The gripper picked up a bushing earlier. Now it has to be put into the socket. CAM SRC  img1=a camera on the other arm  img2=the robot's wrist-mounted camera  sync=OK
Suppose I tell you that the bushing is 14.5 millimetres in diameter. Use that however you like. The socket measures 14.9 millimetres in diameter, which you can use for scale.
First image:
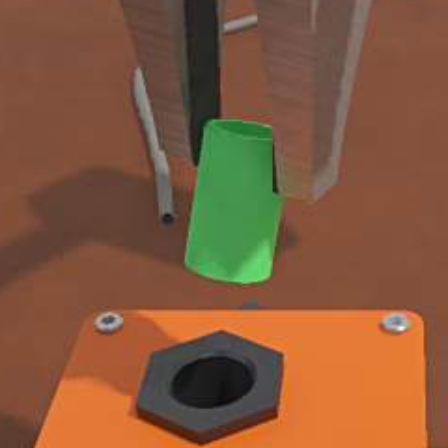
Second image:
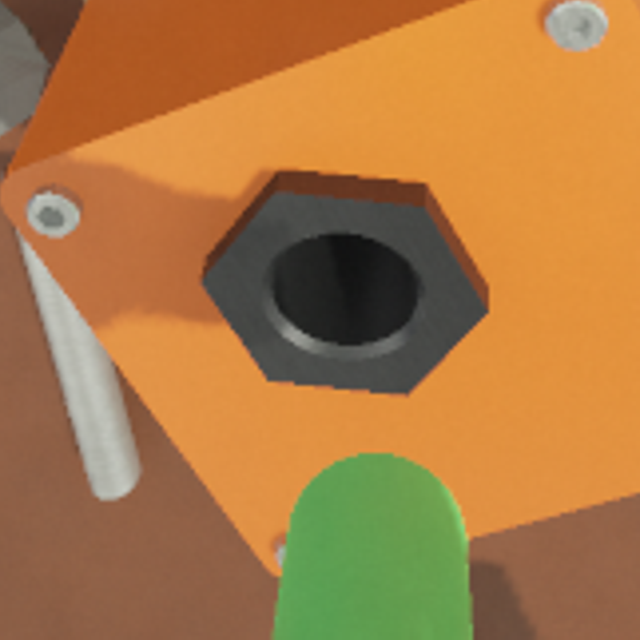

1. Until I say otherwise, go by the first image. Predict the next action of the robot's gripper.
Tilt the bushing's rear end 15° to the left and 15° nearer to the camera, pivoting on its leading end. Shift the bushing 5.0 mm to the left and 1.9 mm further from the camera. Then push it straight in.

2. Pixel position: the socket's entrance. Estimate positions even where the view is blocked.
[211, 378]

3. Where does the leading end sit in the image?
[227, 267]

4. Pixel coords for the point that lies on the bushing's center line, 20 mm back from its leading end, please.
[246, 153]

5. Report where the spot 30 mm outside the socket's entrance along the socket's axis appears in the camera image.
[194, 241]

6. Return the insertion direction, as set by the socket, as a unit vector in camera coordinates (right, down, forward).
[0.00, 0.83, 0.57]

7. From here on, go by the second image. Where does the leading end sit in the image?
[376, 542]

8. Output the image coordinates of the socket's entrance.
[343, 297]

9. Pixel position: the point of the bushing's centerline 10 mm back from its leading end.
[372, 636]

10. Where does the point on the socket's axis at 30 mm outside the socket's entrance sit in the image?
[307, 612]

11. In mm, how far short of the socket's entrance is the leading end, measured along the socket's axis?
25.3 mm

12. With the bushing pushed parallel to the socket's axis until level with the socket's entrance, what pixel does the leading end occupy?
[394, 287]

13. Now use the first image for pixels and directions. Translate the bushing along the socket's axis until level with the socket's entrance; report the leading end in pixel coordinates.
[239, 381]

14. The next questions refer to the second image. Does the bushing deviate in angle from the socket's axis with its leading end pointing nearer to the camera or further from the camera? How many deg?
Further, 21°

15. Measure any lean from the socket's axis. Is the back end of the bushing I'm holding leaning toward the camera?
Yes.
